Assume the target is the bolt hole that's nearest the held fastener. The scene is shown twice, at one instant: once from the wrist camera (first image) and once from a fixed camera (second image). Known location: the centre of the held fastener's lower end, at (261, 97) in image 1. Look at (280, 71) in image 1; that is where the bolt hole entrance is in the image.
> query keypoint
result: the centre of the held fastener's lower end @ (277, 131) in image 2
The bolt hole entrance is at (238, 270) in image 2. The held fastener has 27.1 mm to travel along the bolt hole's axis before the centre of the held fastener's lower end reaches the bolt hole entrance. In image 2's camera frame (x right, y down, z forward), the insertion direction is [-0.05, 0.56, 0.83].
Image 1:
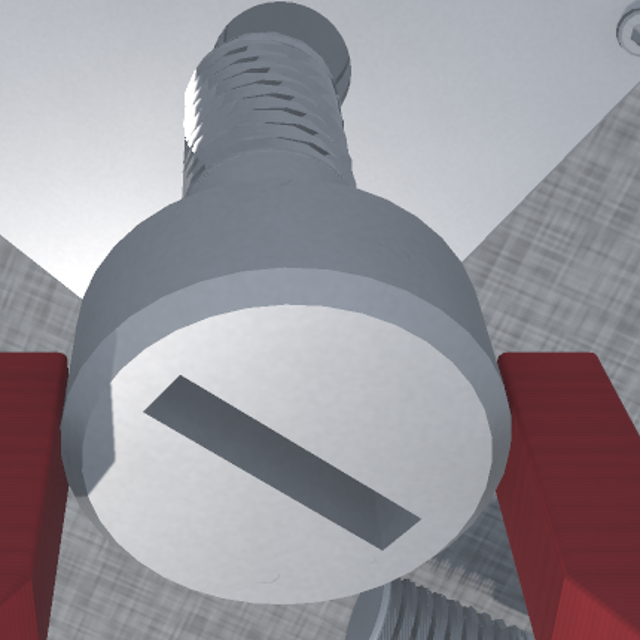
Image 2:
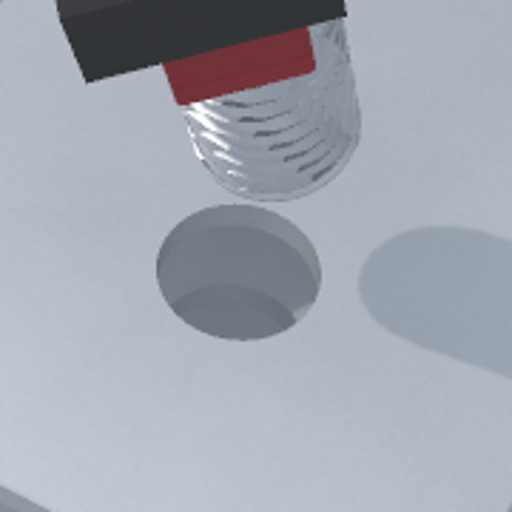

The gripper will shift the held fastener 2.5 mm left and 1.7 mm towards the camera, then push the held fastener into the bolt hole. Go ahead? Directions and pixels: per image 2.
Not yet. Tilt the held fastener's rear end 11° right and 10° away from the camera, pivoting on its leading end. Then make that move, and push it straight in.
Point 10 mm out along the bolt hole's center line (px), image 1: (276, 87)
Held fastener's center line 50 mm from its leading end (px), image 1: (278, 354)
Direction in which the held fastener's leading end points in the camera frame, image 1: [0.00, -0.49, 0.87]
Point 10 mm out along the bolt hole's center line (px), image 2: (244, 225)
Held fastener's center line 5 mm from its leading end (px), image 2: (272, 109)
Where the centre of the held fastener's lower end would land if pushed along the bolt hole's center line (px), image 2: (259, 262)
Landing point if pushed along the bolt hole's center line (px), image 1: (275, 52)
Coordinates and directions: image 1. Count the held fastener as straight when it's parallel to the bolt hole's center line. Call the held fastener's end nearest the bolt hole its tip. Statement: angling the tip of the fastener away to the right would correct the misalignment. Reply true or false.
true
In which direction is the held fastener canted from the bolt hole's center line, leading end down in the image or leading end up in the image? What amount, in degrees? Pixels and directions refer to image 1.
Up, 14°
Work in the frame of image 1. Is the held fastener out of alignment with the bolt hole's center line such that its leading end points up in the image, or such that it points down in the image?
Up
